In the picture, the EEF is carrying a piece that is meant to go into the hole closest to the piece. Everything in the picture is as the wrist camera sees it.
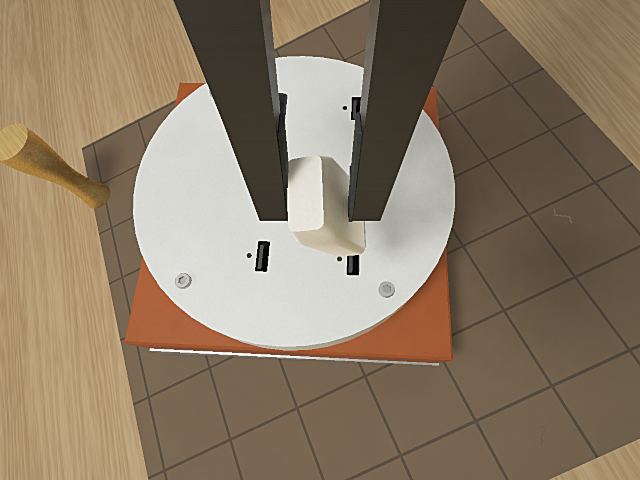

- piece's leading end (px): (358, 228)
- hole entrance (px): (353, 259)
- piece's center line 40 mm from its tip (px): (310, 196)
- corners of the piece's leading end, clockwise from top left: (349, 210), (364, 208), (366, 247), (351, 249)
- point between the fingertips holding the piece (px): (320, 213)
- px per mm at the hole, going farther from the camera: 2.5
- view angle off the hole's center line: 17 degrees
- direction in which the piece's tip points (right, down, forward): [0.34, 0.14, 0.93]
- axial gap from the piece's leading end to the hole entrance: 31.9 mm
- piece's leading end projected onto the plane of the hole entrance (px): (353, 259)
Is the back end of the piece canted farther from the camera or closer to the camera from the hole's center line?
closer
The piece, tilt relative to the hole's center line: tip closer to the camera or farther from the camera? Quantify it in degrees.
farther, 14 degrees
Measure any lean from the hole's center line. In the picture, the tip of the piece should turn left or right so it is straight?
left
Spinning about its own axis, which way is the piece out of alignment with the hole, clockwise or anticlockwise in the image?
It's out anticlockwise.
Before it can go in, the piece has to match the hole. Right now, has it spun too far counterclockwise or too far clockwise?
counterclockwise
